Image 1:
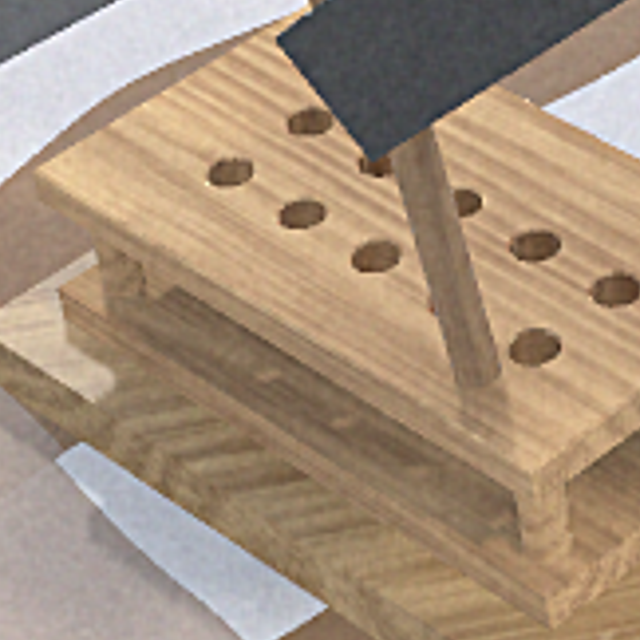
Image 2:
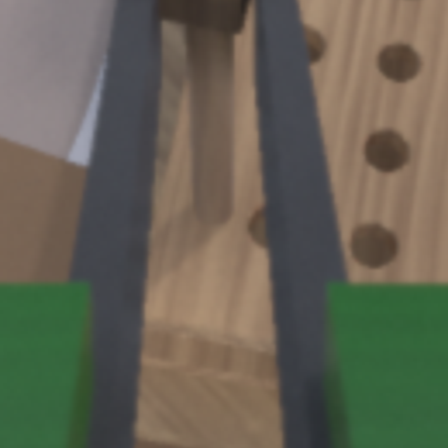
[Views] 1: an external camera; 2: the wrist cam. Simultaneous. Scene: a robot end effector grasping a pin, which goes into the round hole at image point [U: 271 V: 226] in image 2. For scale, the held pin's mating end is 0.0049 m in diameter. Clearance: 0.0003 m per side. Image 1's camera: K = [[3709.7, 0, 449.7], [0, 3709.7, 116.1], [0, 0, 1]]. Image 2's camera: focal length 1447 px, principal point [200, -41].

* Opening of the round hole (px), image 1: [534, 346]
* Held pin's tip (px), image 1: [478, 373]
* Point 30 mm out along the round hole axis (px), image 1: [505, 111]
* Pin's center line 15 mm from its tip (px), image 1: [443, 254]
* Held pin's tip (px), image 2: [214, 207]
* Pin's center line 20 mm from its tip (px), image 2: [211, 117]
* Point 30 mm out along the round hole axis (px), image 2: [282, 125]
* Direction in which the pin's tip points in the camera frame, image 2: [0.02, 0.62, 0.78]
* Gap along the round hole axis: 0.5 mm
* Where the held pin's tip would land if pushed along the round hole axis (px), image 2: [214, 208]
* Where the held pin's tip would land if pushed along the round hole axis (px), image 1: [478, 377]
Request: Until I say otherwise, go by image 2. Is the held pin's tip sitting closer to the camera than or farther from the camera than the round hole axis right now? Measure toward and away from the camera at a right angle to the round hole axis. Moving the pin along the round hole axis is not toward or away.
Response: Farther
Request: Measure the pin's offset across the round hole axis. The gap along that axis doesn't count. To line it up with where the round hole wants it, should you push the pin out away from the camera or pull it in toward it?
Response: Pull in
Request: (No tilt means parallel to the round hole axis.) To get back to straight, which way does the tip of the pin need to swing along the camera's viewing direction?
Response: Away from the camera
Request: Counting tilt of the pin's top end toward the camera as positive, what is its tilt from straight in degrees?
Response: -9°
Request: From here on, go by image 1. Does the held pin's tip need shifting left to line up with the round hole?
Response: No
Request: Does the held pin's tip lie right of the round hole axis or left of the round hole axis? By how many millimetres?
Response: 6.0 mm left
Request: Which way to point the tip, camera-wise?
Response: Away from the camera.
